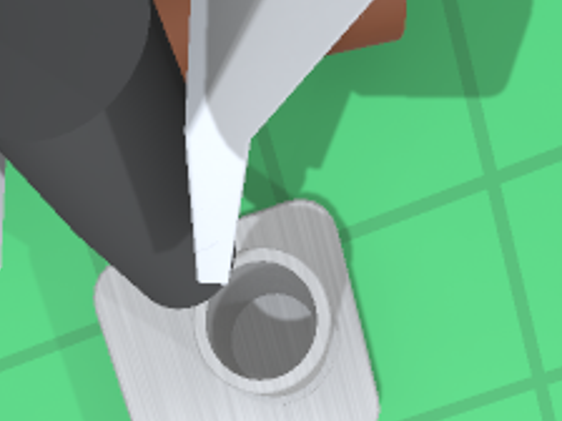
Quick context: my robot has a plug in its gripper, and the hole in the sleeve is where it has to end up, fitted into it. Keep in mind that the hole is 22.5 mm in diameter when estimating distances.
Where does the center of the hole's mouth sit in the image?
[260, 321]
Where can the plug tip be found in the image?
[183, 256]
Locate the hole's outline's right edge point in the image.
[317, 321]
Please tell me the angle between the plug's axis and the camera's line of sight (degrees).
33°
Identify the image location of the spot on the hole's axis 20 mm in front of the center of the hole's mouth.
[251, 309]
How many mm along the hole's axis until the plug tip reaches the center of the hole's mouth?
Unclear when looking along the axis: about 27 to 45 mm. A side view would help.
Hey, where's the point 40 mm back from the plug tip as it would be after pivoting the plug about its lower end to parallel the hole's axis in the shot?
[117, 186]
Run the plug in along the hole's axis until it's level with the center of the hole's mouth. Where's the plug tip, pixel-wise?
[212, 286]
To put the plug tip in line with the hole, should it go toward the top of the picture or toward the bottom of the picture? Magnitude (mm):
Down, 6.7 mm
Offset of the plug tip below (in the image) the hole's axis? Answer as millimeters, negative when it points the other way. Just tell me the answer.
-6.7
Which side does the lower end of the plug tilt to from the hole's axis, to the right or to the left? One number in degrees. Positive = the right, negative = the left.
+8
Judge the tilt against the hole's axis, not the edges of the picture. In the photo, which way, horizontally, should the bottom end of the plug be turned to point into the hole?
Left
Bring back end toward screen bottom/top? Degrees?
Toward screen bottom, 18°
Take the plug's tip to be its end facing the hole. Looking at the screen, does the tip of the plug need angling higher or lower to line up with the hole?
Higher
